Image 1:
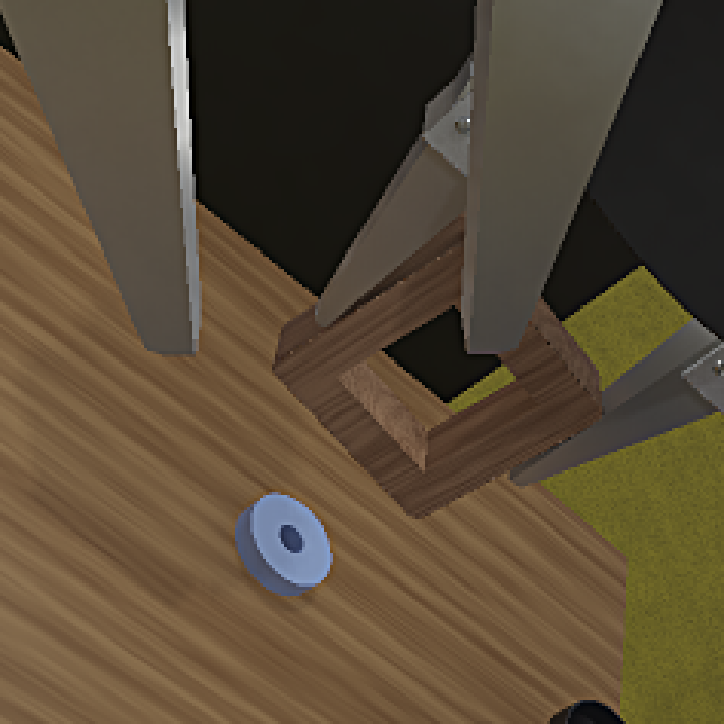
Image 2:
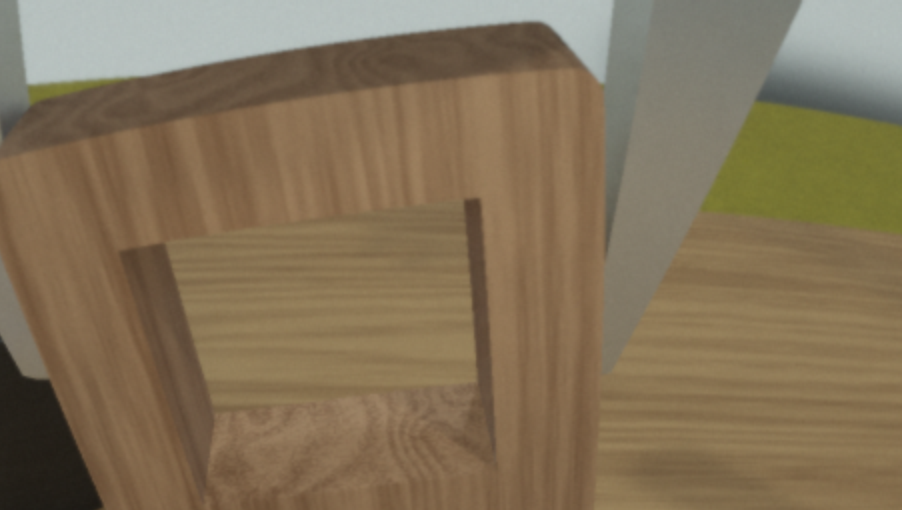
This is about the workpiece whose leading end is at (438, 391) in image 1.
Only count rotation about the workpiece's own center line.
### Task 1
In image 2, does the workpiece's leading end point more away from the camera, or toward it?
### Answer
away
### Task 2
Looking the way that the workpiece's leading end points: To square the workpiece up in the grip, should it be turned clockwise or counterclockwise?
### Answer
clockwise
